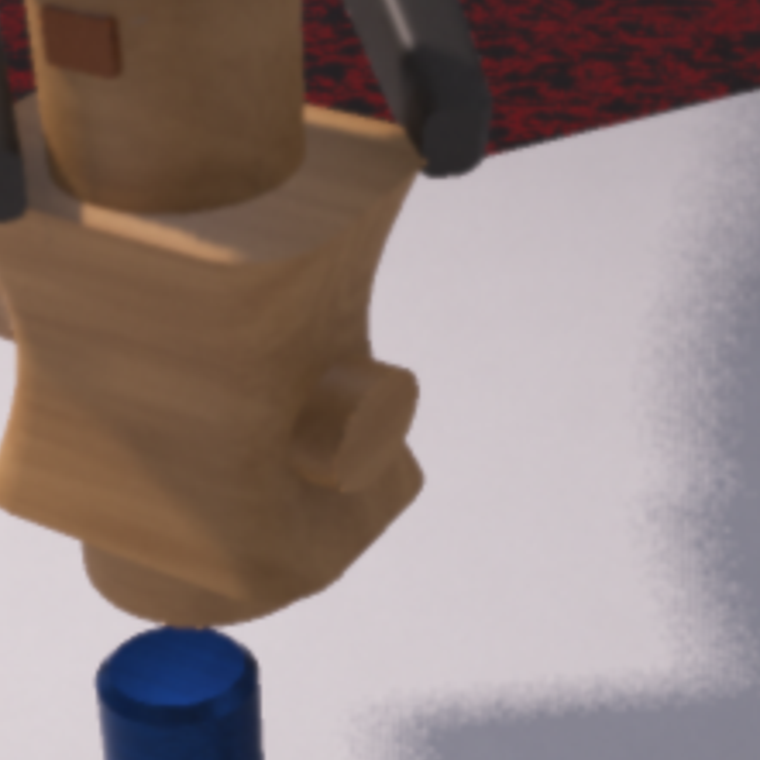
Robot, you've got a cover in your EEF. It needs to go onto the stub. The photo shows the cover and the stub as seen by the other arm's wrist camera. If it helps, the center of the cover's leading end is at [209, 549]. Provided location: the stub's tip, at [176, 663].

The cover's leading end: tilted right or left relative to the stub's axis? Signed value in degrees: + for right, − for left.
1
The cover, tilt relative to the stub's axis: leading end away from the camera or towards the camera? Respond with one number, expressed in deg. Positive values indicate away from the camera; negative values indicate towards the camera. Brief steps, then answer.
If it were straight, the cover would be seen about 57° from end-on
It's seen about 53° from end-on
Its back end leans 57 - 53 = 4° towards the camera, so its leading end points away from the camera
Final answer: 4
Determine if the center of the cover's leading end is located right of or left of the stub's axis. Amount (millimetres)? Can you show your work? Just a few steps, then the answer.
Leading end at [209, 549], stub at [176, 663]
Gap along the axis ≈ 12.9 mm
Pushed straight on, it lands at [216, 658]
Its miss has a component of 40.4 px right
Scale that way ≈ 10.1 px/mm
Offset = 40.4 / 10.1 = 4.0 mm
Final answer: 4.0 mm right
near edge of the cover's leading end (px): [216, 629]
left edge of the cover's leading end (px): [83, 560]
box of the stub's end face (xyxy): [108, 624, 244, 705]
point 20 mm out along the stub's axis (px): [162, 490]
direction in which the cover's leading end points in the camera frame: [0.05, 0.79, 0.62]
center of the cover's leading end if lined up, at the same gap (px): [167, 554]
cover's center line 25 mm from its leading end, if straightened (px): [193, 310]
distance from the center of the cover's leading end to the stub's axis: 4.0 mm
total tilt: 5°
